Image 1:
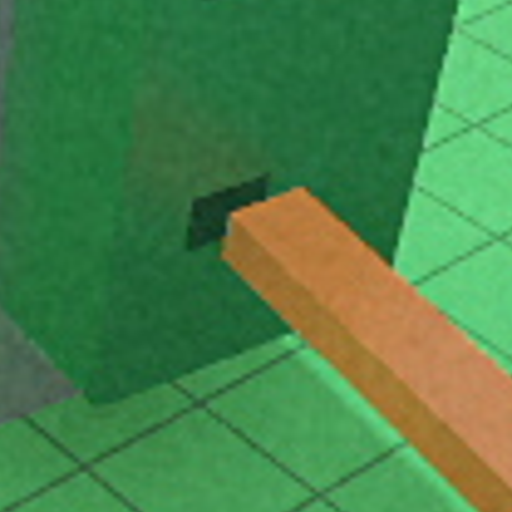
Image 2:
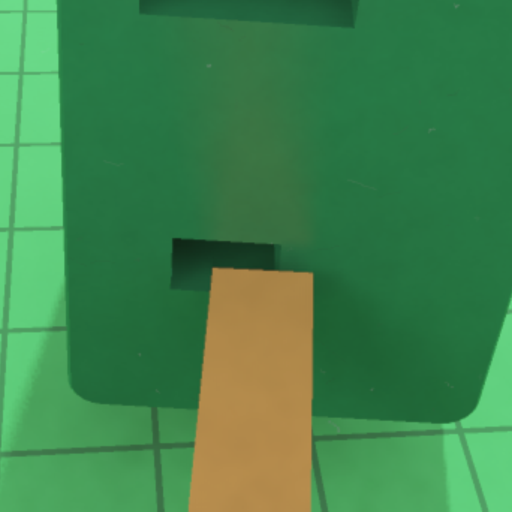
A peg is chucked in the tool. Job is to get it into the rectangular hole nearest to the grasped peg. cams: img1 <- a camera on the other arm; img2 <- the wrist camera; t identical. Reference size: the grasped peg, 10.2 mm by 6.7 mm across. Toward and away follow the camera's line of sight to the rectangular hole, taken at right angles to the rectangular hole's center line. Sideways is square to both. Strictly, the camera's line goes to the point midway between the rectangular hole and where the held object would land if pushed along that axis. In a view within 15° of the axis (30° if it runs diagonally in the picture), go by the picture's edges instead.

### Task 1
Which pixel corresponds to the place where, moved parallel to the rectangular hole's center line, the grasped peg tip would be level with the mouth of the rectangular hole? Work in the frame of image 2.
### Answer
(262, 280)

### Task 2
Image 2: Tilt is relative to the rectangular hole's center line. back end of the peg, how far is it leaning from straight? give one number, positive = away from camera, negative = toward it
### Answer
+1.9°

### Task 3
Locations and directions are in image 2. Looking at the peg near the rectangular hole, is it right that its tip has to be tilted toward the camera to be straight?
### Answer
No

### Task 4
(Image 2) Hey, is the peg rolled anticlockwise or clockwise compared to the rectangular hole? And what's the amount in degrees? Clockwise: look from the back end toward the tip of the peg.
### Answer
3.7° anticlockwise

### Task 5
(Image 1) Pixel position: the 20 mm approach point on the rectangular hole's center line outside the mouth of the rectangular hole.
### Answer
(345, 313)

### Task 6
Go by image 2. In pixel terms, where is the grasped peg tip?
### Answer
(262, 292)

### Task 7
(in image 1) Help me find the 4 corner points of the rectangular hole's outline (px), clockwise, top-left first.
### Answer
(192, 200), (270, 173), (259, 226), (183, 253)

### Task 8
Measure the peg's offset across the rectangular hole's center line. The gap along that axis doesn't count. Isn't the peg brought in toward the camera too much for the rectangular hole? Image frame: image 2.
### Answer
No

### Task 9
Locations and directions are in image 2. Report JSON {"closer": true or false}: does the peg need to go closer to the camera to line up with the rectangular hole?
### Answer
{"closer": true}

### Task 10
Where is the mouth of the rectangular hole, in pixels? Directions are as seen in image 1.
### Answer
(226, 213)

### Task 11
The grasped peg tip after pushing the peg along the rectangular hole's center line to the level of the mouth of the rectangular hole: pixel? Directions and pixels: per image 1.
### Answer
(252, 214)

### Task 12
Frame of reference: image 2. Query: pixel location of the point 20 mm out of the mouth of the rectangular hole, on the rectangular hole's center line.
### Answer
(219, 429)

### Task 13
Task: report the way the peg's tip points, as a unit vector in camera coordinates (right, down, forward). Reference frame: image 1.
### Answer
[-0.45, -0.56, 0.69]

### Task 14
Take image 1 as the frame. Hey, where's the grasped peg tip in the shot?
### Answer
(261, 222)

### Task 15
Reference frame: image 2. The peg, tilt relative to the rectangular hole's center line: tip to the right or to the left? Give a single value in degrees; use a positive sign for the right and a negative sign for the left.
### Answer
2.6

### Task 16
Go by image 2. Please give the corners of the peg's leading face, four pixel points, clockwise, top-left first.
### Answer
(212, 268), (313, 273), (310, 315), (213, 310)

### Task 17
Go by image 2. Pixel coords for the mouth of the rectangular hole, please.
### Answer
(224, 267)
